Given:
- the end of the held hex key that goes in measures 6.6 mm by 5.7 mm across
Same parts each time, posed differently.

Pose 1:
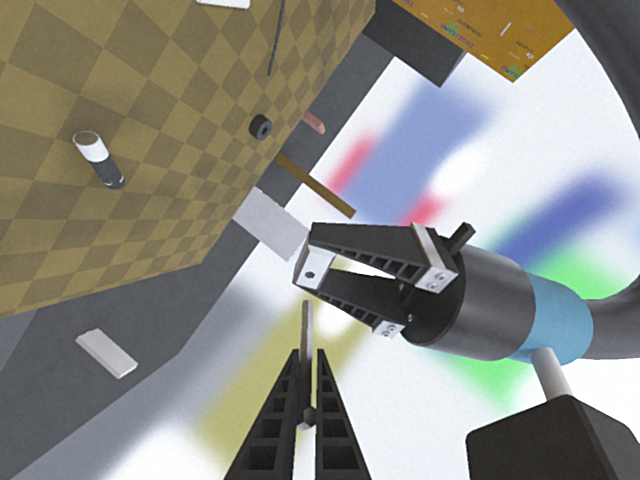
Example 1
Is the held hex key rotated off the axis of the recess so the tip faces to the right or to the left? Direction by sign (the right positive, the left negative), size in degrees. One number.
-3
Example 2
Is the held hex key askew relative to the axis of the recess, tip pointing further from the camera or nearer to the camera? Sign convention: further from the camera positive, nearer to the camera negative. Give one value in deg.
-11
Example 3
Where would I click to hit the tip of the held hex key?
(307, 301)
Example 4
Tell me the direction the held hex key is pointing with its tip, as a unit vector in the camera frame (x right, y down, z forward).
[0.00, -0.76, 0.65]

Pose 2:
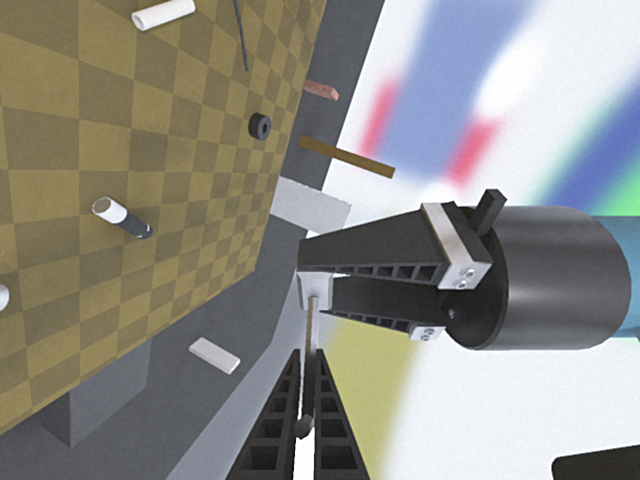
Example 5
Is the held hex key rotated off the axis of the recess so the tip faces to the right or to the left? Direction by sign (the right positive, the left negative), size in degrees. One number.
2
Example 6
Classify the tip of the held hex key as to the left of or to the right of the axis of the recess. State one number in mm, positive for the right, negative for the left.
0.2
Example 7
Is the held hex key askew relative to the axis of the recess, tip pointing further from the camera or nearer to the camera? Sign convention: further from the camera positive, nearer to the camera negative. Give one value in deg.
-17
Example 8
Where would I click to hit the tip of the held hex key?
(314, 298)
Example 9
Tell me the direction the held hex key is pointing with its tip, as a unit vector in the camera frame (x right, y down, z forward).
[0.04, -0.87, 0.49]

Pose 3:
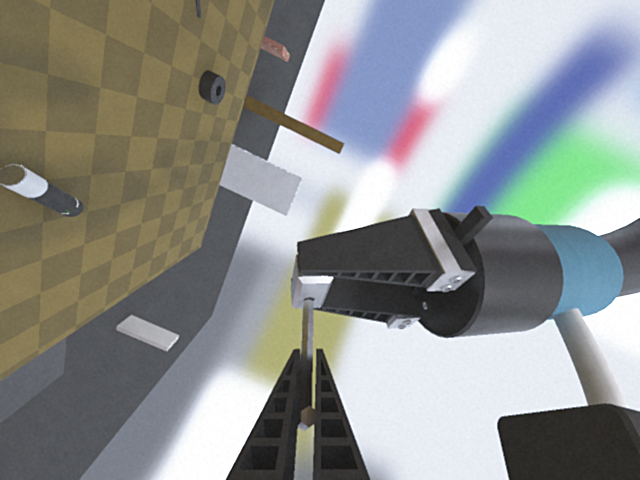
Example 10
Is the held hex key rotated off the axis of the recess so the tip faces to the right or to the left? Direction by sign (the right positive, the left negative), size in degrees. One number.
7
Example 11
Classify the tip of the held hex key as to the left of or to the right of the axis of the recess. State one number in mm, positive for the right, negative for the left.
-0.6
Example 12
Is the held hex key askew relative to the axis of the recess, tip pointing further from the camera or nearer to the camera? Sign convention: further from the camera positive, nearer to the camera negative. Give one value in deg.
2
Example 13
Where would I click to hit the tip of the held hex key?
(308, 301)
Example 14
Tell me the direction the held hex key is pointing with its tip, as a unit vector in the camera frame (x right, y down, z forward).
[0.00, -0.76, 0.65]

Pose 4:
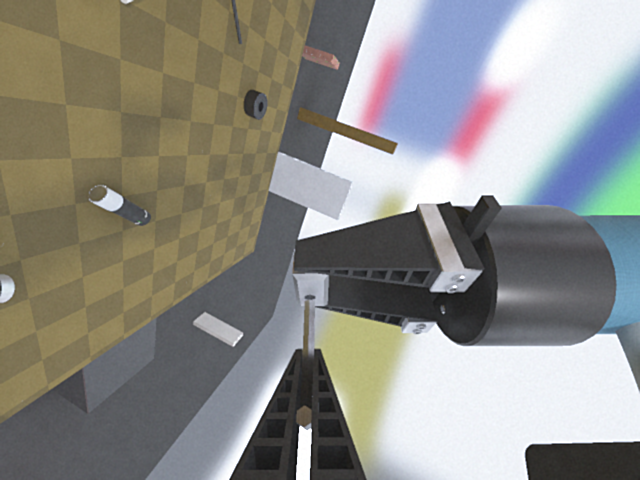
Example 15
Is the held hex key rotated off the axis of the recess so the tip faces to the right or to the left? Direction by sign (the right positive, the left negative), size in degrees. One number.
0
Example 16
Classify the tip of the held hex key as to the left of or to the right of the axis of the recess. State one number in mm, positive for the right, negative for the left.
0.0
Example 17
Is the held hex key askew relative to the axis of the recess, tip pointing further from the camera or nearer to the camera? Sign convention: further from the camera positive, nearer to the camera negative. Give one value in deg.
0
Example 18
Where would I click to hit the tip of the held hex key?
(309, 301)
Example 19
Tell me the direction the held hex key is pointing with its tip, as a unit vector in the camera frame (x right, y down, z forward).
[0.00, -0.76, 0.65]

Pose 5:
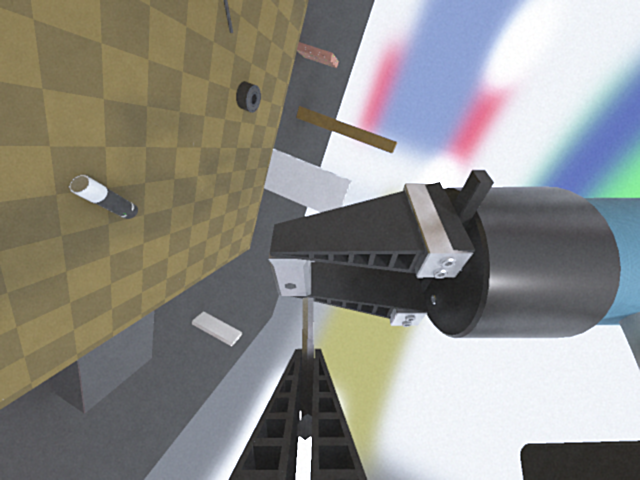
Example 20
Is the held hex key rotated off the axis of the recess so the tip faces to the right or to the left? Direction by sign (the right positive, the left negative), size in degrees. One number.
-2
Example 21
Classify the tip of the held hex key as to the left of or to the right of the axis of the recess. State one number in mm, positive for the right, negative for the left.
9.9
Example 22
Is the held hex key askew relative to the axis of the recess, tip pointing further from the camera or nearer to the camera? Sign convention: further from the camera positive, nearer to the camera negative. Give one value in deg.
-11
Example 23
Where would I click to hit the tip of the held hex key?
(308, 298)
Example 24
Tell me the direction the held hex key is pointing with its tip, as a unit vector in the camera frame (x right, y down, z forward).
[-0.02, -0.87, 0.49]

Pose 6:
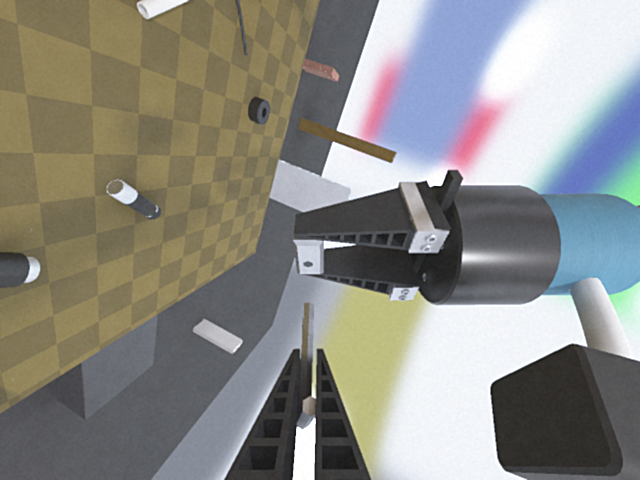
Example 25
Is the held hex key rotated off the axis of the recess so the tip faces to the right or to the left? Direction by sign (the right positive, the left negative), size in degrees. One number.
1
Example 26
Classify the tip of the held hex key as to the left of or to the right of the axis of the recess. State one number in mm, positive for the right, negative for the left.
1.3
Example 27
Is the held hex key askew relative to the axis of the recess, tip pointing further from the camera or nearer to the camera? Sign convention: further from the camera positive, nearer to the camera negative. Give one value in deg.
5
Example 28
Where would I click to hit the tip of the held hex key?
(308, 304)
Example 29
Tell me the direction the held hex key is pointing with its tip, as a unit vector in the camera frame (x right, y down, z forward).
[0.00, -0.68, 0.74]

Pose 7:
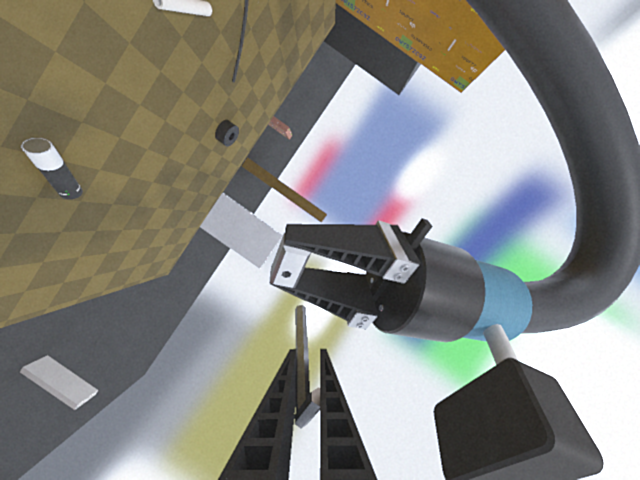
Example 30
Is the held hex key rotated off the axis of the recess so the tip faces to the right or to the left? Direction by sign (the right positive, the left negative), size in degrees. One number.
0
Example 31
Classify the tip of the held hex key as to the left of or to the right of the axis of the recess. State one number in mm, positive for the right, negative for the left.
8.6
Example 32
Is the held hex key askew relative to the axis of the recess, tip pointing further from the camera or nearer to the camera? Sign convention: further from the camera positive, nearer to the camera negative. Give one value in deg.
0
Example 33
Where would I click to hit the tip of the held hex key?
(300, 307)
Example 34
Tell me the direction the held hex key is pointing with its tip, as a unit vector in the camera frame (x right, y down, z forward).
[-0.08, -0.60, 0.79]

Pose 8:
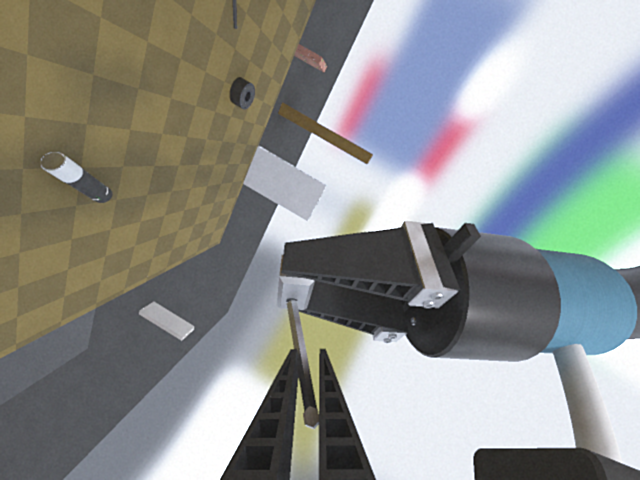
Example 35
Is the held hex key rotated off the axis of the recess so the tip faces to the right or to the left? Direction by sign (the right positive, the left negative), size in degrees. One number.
-13
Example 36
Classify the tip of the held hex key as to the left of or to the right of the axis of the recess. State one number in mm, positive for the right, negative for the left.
0.1
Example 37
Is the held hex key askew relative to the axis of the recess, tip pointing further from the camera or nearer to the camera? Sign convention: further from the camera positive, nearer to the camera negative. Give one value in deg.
0
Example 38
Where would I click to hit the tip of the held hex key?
(291, 302)
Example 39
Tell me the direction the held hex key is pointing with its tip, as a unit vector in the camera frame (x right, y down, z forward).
[-0.23, -0.76, 0.60]
